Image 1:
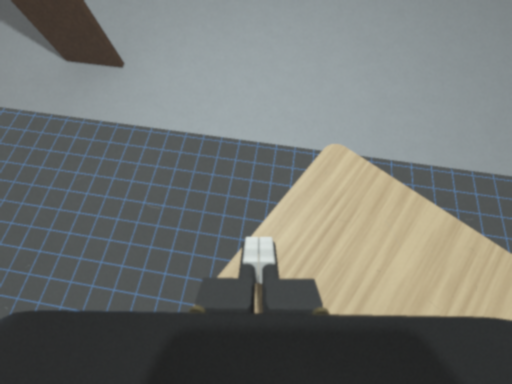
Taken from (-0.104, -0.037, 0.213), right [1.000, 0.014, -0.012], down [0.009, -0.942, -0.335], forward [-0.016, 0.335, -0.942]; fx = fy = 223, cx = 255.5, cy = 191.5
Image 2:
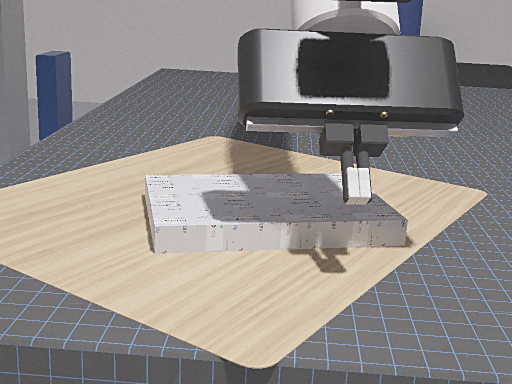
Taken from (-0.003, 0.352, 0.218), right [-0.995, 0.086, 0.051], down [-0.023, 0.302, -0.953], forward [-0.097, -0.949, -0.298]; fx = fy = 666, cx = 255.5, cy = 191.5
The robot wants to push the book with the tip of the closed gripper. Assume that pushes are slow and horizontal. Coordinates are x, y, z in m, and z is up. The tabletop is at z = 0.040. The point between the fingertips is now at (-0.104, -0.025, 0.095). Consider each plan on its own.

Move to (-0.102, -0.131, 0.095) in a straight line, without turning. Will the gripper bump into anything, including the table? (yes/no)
no

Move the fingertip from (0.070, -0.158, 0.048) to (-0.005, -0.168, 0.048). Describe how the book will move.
It slides, and turns clockwise by about 10° (seen from above).

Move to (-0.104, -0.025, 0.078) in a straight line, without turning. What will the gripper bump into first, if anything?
Nothing

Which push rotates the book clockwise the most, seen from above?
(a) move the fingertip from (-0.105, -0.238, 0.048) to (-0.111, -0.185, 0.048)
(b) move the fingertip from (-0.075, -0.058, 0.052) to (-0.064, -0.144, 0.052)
(a)

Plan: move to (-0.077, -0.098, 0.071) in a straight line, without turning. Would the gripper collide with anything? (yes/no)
no

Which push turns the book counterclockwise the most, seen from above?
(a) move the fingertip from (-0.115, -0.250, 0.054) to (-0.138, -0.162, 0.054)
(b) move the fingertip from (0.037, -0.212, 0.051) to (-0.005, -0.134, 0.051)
(b)
